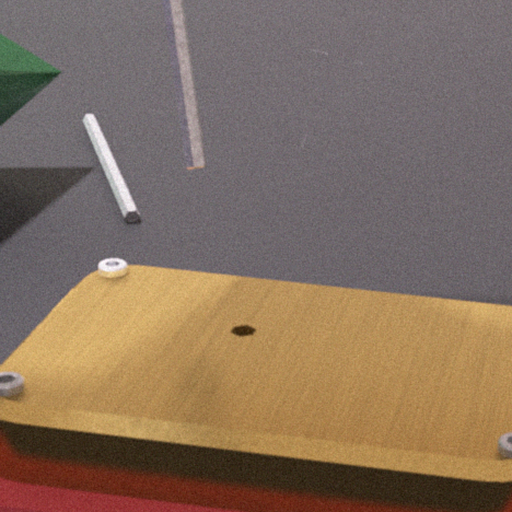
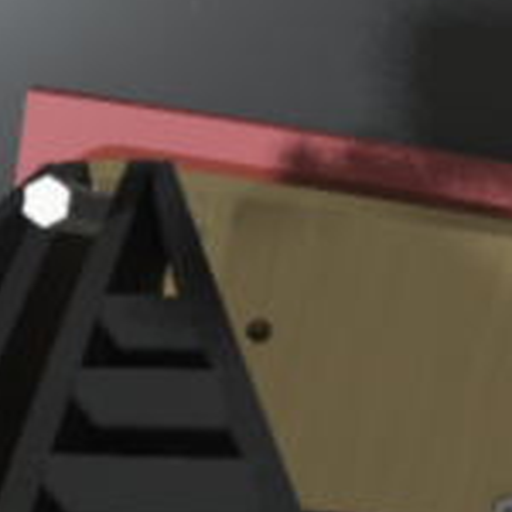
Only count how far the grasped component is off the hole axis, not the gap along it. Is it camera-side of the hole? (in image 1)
No.

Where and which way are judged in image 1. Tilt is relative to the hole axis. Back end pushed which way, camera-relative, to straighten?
Toward the camera.

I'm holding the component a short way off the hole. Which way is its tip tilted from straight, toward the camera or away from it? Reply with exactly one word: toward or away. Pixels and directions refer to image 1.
toward

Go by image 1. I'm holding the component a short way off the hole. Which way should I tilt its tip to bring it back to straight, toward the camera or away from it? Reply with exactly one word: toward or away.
away

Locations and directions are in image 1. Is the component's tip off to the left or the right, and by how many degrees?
The right, 7°

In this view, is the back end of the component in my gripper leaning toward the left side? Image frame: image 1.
Yes

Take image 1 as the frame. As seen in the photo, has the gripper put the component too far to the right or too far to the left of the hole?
It has put it too far to the left.

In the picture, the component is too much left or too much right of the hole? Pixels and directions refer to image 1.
Too much left
